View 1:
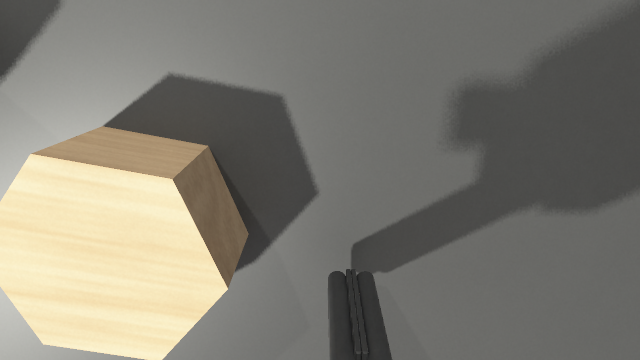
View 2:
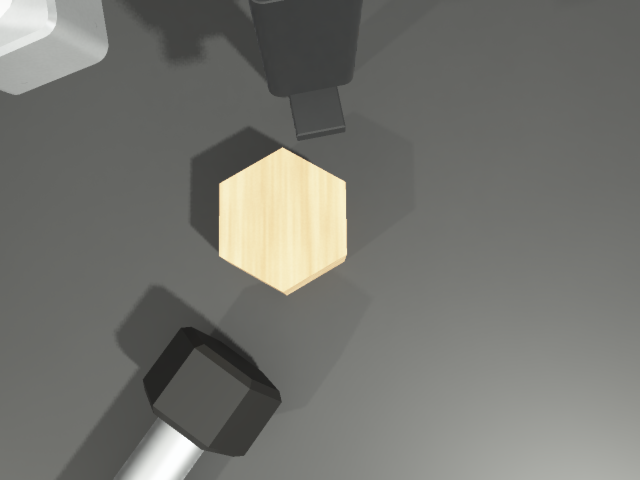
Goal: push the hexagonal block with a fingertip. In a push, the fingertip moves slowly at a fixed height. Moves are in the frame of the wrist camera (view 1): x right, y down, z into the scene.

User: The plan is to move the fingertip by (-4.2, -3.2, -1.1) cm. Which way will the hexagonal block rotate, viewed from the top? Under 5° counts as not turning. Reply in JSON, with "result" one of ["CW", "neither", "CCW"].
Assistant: {"result": "CCW"}

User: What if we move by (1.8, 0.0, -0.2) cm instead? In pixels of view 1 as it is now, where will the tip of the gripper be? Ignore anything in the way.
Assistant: (407, 286)

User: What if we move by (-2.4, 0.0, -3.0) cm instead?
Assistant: (262, 318)

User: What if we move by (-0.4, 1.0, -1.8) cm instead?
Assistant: (342, 338)
